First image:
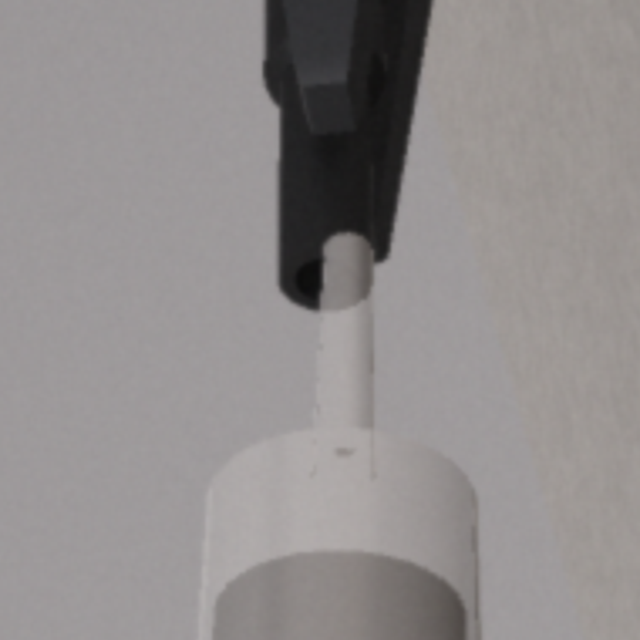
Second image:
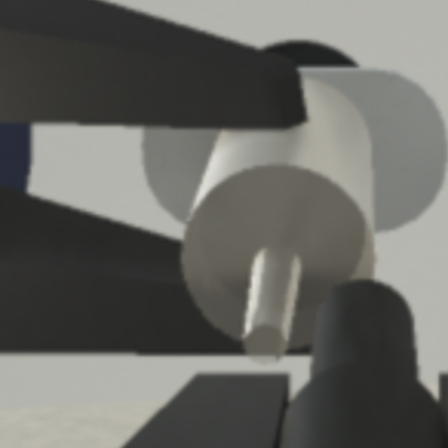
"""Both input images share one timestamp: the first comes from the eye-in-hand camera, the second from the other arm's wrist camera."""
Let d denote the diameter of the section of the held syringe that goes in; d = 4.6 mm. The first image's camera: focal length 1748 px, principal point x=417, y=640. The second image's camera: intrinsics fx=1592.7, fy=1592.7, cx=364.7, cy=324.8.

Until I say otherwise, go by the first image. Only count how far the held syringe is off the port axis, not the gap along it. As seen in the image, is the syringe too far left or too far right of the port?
Too far right
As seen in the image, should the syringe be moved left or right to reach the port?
Left
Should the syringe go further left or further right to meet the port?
left
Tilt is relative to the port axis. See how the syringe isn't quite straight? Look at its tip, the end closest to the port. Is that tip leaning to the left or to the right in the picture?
Right
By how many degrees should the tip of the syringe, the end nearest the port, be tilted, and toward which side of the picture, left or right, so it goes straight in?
2° to the left
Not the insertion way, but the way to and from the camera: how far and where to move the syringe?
9 mm farther from the camera
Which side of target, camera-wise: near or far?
Near.
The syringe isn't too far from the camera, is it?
No, it isn't.
